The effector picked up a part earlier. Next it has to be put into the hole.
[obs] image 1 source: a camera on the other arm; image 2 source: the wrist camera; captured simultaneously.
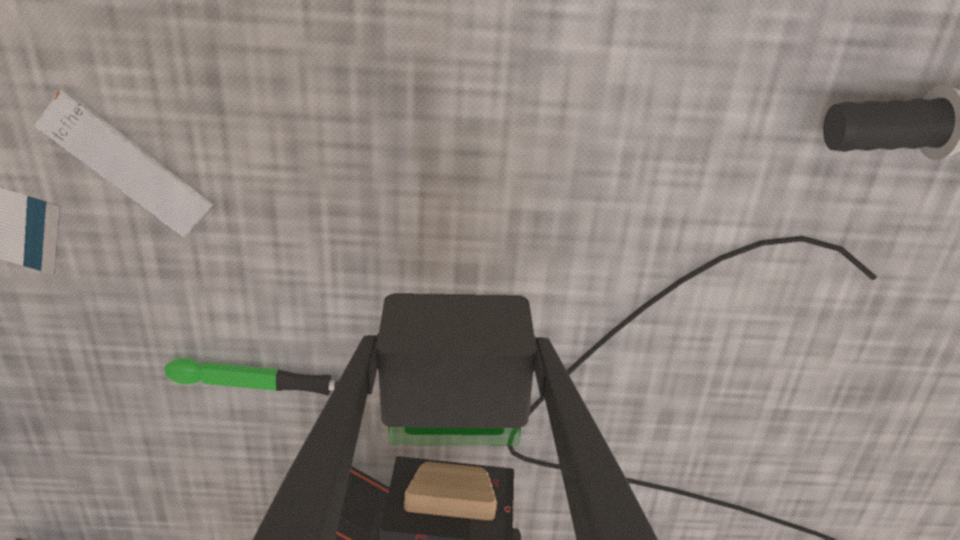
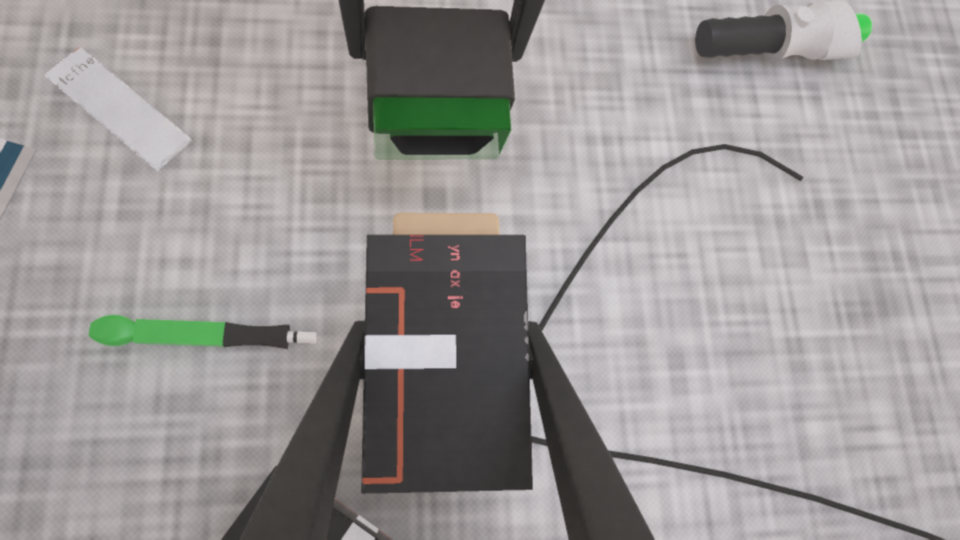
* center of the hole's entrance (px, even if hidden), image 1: (454, 416)
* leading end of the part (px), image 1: (452, 481)
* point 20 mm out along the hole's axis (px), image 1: (453, 465)
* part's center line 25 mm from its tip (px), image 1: (447, 534)
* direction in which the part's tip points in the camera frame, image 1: [0.09, -0.83, -0.55]
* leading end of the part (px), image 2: (446, 219)
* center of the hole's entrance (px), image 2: (440, 145)
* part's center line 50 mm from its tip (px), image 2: (446, 424)
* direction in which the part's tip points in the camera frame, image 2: [-0.01, -0.98, 0.20]
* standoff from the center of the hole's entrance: 21.4 mm
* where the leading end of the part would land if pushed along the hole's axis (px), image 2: (441, 139)
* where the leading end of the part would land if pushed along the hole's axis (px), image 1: (453, 428)

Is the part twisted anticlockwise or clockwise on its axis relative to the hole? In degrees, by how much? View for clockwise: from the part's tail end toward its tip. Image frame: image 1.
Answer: anticlockwise, 5°

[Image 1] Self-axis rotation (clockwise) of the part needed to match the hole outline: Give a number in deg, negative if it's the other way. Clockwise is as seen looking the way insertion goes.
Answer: +5

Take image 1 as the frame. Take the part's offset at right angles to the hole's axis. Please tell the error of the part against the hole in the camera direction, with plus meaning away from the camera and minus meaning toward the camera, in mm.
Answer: -4.3 mm

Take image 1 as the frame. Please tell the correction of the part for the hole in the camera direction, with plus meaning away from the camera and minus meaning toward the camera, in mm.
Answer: +4.3 mm

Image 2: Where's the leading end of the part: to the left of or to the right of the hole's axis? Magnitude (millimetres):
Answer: right, 0.3 mm
